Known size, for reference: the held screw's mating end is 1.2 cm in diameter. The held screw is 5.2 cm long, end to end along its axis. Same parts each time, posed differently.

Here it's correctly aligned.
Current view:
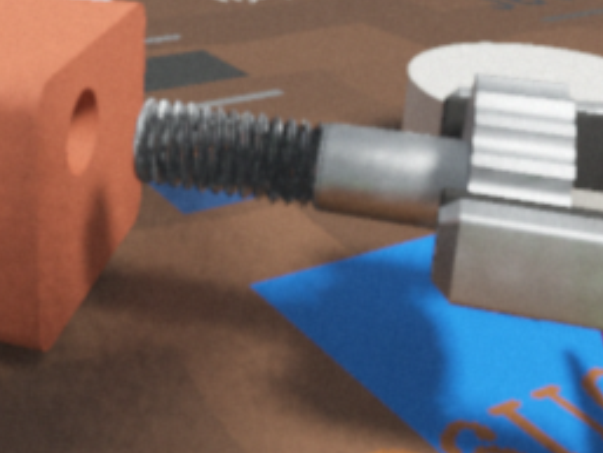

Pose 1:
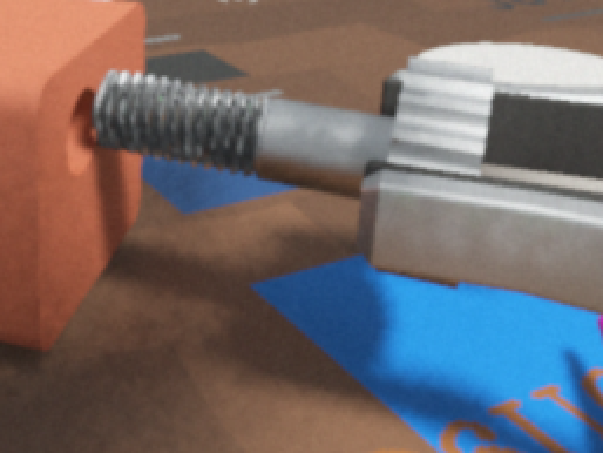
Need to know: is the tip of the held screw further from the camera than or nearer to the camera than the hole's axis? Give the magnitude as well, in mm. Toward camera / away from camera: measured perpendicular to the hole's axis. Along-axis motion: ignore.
7.2 mm further

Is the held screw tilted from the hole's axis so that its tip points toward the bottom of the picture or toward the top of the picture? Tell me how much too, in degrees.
3° up

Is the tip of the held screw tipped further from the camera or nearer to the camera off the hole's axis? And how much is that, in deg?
2° further
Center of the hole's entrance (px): (83, 131)

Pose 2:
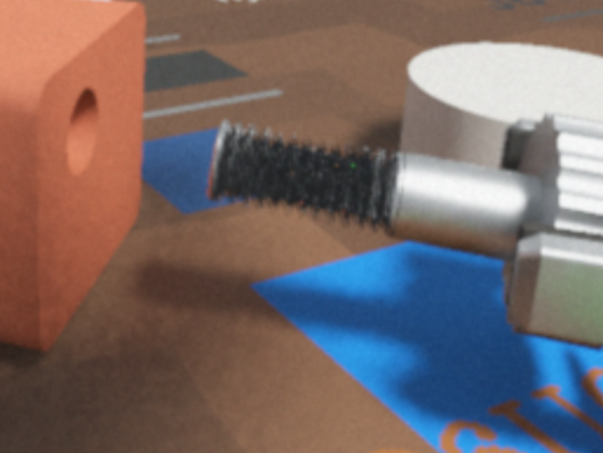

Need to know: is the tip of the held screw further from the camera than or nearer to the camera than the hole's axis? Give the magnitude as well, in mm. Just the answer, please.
5.5 mm further

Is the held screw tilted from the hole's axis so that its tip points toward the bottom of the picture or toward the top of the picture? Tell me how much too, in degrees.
2° up

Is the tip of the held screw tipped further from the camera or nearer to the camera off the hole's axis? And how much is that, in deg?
5° nearer
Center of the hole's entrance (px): (83, 131)

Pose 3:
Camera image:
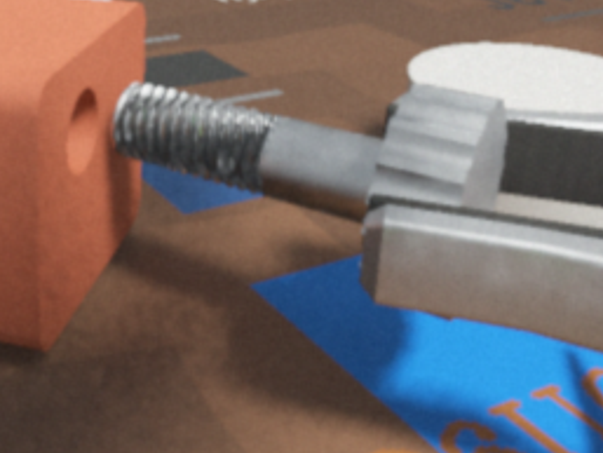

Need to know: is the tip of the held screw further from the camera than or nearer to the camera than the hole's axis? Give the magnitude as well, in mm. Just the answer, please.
13.9 mm further

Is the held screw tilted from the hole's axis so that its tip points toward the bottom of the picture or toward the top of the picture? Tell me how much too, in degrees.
6° up

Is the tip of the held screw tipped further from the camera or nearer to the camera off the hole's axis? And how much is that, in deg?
12° further
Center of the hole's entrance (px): (83, 131)

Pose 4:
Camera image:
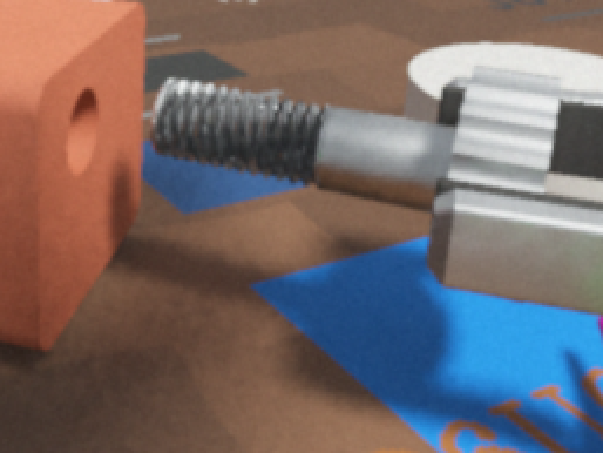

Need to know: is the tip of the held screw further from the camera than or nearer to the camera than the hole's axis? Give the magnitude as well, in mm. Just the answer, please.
10.7 mm further

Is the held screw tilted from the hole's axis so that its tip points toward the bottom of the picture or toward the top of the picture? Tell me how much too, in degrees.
3° up

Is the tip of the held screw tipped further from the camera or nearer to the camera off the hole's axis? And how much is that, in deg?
7° further
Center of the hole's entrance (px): (83, 131)

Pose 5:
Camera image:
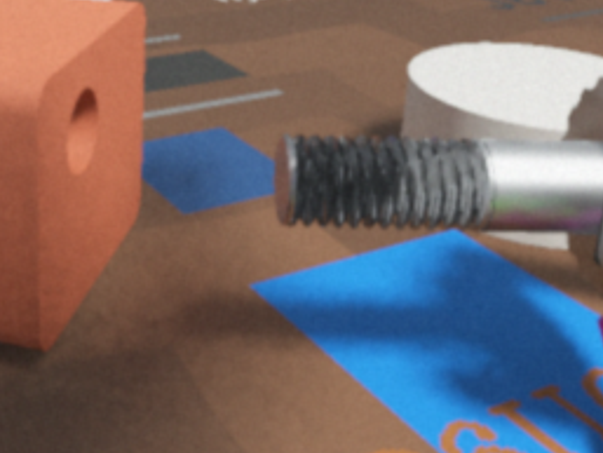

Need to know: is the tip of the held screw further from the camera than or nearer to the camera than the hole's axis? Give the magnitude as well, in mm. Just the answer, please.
4.9 mm nearer

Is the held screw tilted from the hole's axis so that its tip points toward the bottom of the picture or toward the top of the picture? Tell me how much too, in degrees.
7° down

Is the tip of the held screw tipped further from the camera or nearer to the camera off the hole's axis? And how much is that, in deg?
17° nearer
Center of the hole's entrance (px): (83, 131)

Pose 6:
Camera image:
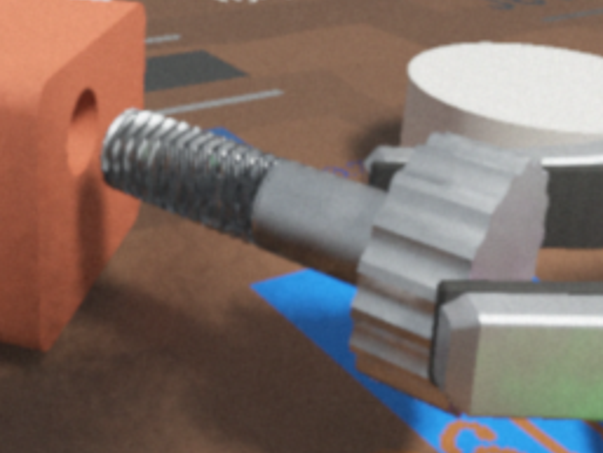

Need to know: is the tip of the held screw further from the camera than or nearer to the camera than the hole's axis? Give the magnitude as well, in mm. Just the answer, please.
0.4 mm further

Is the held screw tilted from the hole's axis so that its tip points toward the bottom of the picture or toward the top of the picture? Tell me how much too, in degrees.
9° up

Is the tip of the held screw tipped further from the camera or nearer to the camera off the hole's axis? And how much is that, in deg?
19° further
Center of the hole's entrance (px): (83, 131)

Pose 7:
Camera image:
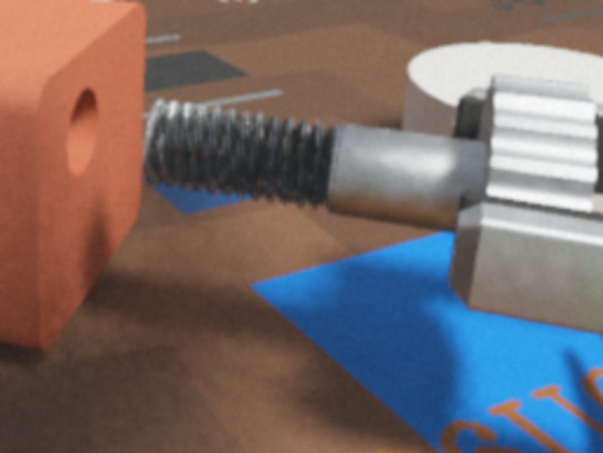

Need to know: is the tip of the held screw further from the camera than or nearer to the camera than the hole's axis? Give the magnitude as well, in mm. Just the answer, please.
1.7 mm nearer

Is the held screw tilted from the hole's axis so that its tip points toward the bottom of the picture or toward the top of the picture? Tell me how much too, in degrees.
0°

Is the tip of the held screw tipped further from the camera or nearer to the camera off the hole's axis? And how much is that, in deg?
0°
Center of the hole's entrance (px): (83, 131)
